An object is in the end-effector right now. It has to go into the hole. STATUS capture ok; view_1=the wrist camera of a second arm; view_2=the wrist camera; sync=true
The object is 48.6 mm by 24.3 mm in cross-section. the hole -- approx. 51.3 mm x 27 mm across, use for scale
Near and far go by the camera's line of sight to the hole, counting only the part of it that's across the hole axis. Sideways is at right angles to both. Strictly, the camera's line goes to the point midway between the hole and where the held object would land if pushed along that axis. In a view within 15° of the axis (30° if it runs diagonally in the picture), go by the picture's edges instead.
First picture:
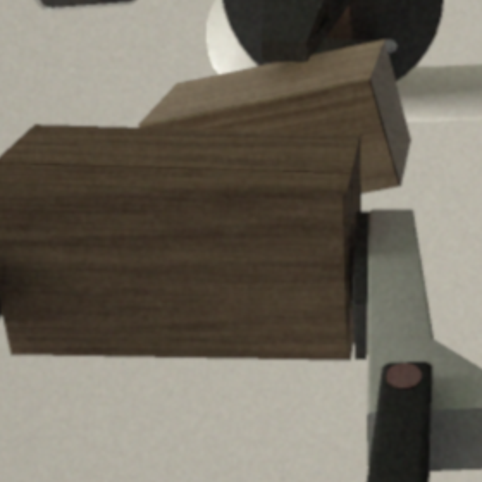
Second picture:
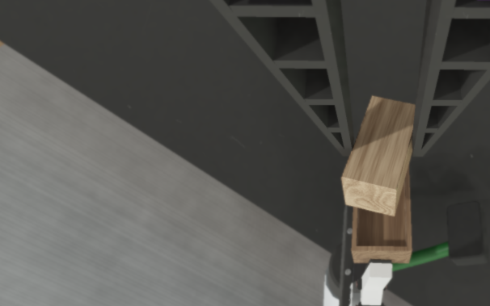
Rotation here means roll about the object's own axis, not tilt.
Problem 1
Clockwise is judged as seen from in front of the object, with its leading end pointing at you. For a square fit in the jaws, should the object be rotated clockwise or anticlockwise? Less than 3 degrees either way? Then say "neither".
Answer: clockwise
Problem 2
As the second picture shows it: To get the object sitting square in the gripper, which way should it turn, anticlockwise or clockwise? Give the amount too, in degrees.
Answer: anticlockwise, 15 degrees
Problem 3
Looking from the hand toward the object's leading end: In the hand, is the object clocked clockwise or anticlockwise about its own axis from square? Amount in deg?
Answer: clockwise, 15 degrees
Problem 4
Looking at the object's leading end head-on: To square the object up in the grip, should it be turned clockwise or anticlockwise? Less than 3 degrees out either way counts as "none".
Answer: clockwise
